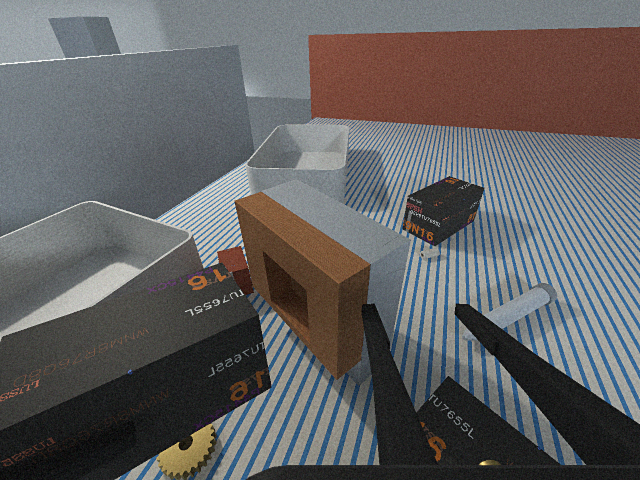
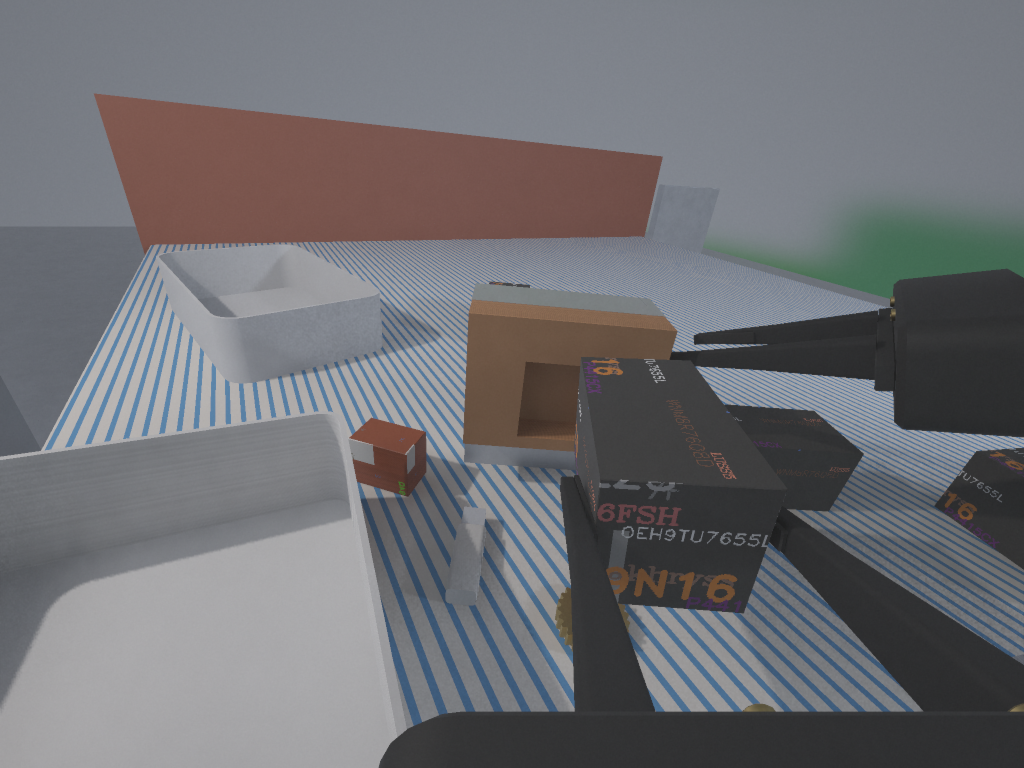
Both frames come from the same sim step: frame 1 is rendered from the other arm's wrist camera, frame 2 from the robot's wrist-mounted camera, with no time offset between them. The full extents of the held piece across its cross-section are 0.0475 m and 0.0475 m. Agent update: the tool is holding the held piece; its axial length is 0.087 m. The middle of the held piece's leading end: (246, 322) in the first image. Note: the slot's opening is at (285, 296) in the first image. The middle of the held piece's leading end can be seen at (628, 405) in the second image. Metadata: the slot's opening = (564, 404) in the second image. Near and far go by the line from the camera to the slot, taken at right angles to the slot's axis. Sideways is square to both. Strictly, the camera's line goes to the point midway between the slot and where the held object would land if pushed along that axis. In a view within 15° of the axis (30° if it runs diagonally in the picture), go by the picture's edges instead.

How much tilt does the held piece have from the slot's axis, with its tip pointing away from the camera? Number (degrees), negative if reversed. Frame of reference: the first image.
-1
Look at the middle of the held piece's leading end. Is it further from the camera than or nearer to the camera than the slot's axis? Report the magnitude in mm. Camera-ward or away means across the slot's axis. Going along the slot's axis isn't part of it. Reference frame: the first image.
33.0 mm nearer
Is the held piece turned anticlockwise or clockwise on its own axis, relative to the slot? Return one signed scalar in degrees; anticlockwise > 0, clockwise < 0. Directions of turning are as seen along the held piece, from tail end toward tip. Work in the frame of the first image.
5
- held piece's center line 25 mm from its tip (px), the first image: (195, 345)
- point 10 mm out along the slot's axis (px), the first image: (273, 303)
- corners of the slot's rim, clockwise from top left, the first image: (262, 249), (306, 290), (310, 343), (271, 301)
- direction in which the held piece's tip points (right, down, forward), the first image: [0.83, -0.30, 0.47]
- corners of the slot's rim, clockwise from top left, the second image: (525, 361), (616, 369), (599, 442), (516, 436)
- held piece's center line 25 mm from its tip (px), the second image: (638, 434)
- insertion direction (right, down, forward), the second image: [0.00, -0.48, 0.87]
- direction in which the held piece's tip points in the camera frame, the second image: [0.09, -0.43, 0.90]
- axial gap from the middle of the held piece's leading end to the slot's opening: 36.5 mm
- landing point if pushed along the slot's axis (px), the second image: (612, 369)
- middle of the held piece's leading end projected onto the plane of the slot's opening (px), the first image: (304, 288)
